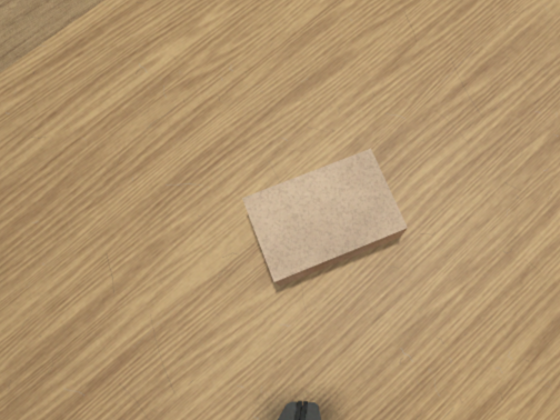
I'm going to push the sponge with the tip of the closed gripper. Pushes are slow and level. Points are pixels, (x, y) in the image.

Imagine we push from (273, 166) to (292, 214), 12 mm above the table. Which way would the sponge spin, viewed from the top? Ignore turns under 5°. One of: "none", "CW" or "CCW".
CCW
